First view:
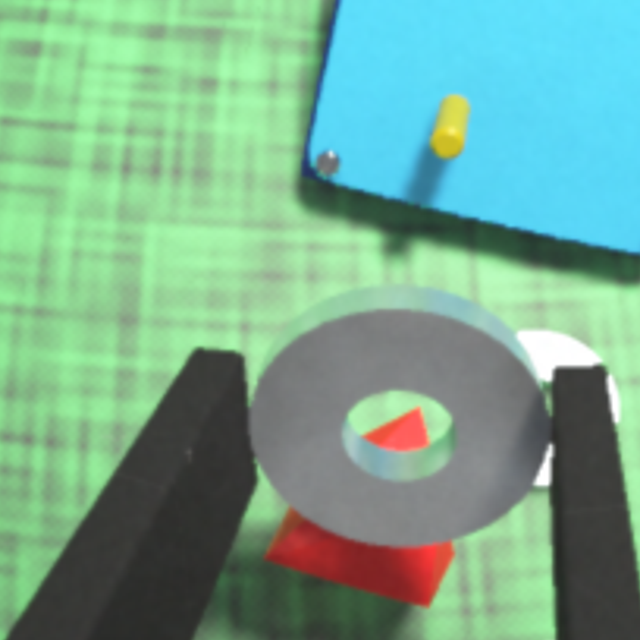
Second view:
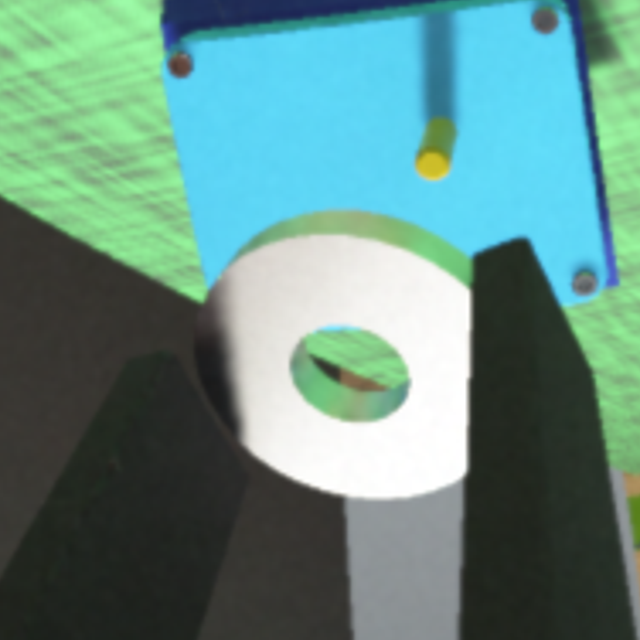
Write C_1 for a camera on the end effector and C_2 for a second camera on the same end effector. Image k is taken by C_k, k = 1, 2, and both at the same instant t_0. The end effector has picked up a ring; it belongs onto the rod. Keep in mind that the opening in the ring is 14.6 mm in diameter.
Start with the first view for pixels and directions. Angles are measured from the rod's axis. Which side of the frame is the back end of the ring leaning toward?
Right
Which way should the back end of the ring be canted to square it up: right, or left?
It should be canted left.
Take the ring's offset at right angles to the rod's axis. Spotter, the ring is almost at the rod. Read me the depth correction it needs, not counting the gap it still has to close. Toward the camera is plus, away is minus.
+4.8 mm
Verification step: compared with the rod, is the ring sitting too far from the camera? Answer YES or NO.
YES
